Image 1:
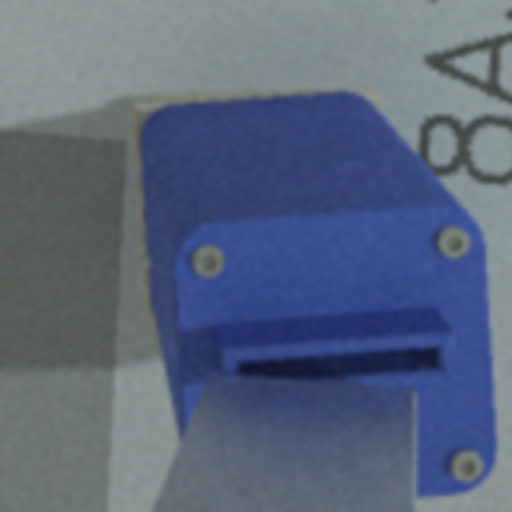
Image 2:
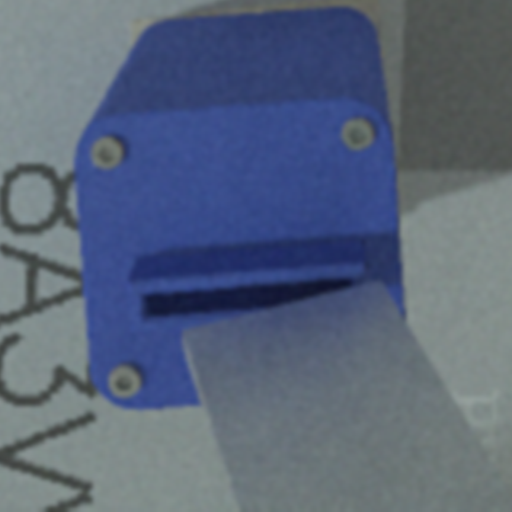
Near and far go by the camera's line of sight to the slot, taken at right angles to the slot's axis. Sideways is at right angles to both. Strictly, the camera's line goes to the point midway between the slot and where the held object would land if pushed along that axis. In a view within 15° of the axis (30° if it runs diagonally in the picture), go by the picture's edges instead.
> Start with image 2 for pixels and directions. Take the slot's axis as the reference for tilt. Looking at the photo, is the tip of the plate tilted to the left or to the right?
To the left.

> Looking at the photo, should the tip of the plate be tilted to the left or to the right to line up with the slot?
To the right.

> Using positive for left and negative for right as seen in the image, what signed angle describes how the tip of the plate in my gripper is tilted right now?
19°

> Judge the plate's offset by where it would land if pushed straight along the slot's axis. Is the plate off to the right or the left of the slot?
It's off to the right.

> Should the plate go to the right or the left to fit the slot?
It should go to the left.

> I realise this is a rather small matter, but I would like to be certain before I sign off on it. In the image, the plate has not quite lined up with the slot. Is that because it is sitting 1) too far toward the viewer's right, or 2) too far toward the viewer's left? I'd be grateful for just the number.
1

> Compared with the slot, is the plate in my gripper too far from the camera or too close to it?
It's too close to the camera.

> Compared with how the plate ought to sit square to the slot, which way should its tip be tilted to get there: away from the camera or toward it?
Away from the camera

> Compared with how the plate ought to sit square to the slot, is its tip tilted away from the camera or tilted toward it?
Toward it
